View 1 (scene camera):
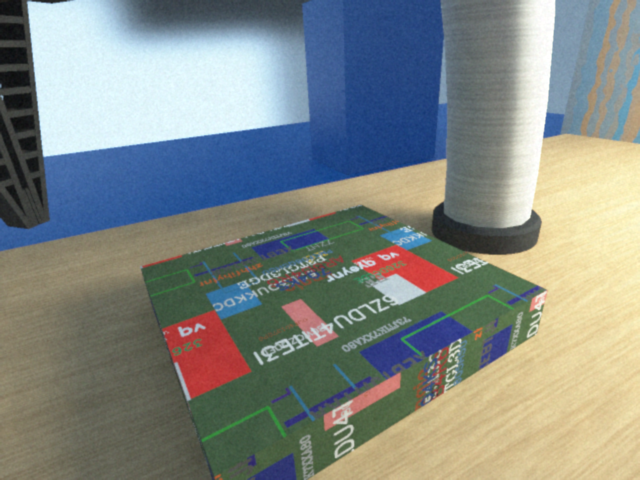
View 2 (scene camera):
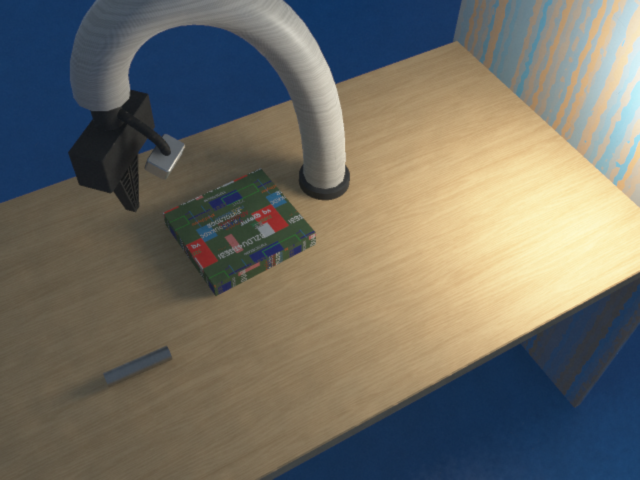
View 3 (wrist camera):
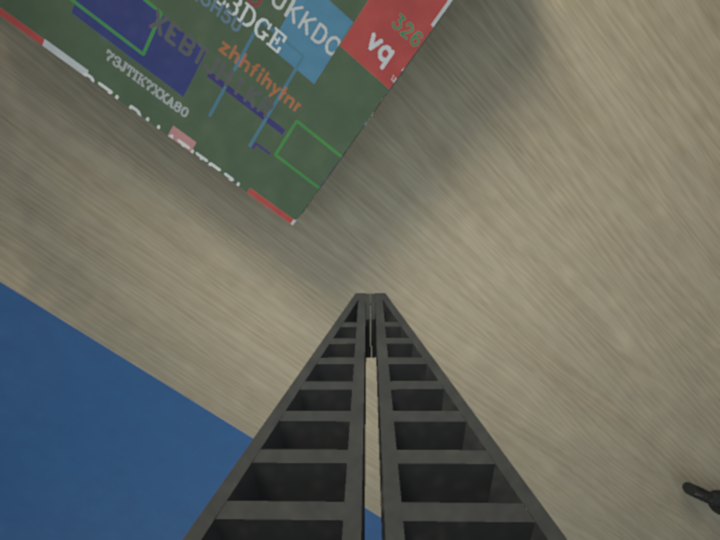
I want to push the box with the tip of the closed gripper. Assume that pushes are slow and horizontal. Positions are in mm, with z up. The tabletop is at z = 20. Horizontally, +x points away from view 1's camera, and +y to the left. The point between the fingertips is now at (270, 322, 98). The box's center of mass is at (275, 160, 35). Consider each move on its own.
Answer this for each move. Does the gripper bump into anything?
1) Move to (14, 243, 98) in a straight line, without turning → No
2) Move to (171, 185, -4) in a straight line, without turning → Yes
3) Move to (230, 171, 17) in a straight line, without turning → Yes
